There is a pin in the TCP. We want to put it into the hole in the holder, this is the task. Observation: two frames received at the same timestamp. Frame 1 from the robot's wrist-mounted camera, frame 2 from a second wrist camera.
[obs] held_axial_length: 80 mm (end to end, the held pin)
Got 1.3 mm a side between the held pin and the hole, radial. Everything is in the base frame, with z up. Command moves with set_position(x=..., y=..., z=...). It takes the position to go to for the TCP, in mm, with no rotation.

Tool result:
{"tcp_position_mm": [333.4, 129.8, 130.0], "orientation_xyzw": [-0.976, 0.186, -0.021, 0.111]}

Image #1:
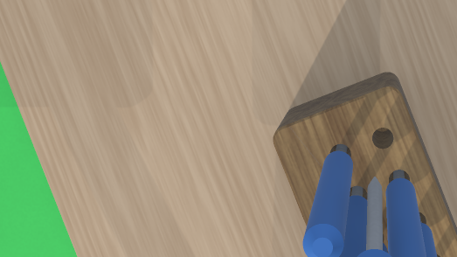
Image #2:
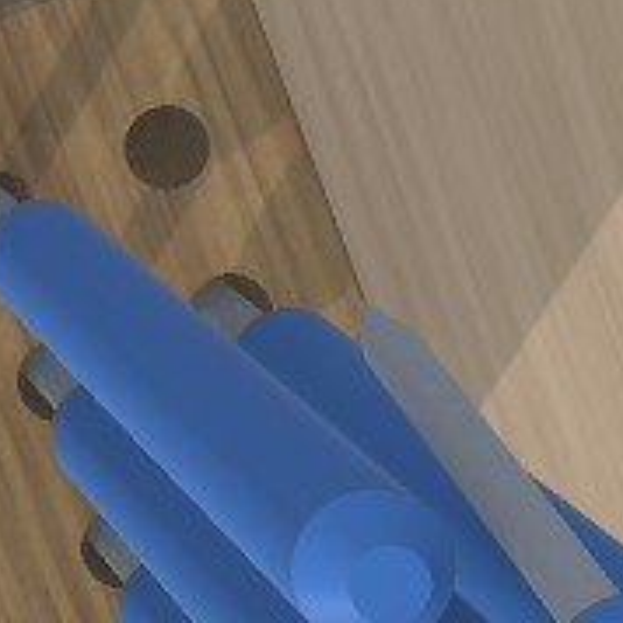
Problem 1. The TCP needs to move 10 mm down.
set_position(x=333.4, y=129.8, z=120.0)
